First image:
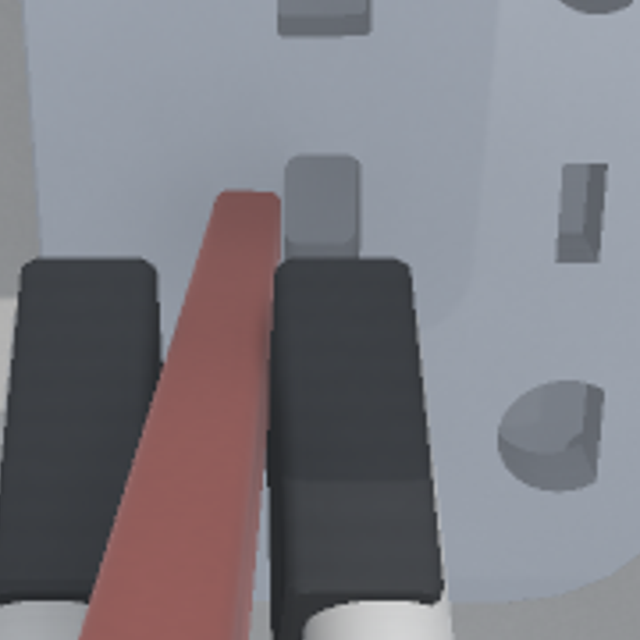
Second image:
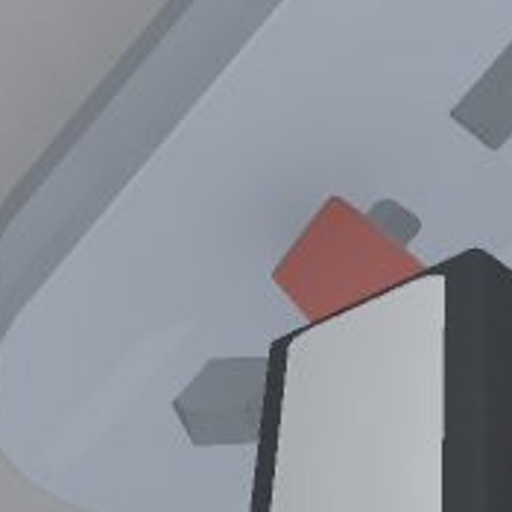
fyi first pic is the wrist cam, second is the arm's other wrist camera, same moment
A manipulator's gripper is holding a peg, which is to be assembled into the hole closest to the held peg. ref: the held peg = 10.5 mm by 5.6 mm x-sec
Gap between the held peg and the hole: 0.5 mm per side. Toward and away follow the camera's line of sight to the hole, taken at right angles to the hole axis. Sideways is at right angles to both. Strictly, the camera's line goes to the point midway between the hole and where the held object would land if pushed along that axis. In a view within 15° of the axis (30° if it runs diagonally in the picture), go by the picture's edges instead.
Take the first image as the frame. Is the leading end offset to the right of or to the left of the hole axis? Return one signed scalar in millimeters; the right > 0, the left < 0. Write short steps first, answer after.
Leading end at (247, 251), hole at (322, 215)
Gap along the axis ≈ 3.1 mm
Pushed straight in, it lands at (247, 235)
Its miss has a component of 75.8 px to the left
Scale that way ≈ 11.55 px/mm
Offset = 75.8 / 11.55 = 6.6 mm
Answer: -6.6
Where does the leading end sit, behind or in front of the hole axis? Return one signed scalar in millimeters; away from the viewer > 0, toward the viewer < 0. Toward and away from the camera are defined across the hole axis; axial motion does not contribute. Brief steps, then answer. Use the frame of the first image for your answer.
The first image: leading end at (247, 251), hole at (322, 215)
The second image: leading end at (321, 248), hole at (370, 248)
Let g be the gap along the axis, d the offset away from the first image's camera, and s the offset to the right in the first image
s ≈ -6.6 mm
In the first image it looks 2.4 mm out along the axis: 0.41 g + 0.91 d + 0.06 s = 2.4
In the second image it looks -2.5 mm out along the axis: 0.59 g + 0.31 d + 0.74 s = -2.5
Solving: g = 3.2 mm, d = 1.6 mm
Answer: 1.6
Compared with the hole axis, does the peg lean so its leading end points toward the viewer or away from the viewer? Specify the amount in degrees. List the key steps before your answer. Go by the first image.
If it were straight, the peg would be seen about 26° from end-on
It's seen about 16° from end-on
Its back end leans 26 - 16 = 10° toward the viewer, so its leading end points away from the viewer
Answer: 10° away
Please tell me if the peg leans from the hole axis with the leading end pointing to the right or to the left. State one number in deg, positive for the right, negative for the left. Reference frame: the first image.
2
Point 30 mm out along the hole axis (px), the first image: (340, 402)
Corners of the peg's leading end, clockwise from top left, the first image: (215, 190), (281, 191), (278, 311), (213, 309)
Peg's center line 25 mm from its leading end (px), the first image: (228, 350)
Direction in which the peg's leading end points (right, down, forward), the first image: [0.07, -0.19, 0.98]
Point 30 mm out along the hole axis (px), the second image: (479, 430)
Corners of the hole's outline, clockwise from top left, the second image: (384, 193), (426, 223), (356, 301), (312, 274)
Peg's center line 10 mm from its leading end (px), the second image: (359, 286)
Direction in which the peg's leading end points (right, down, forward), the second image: [-0.46, -0.31, 0.83]
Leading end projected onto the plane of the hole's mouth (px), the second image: (313, 233)
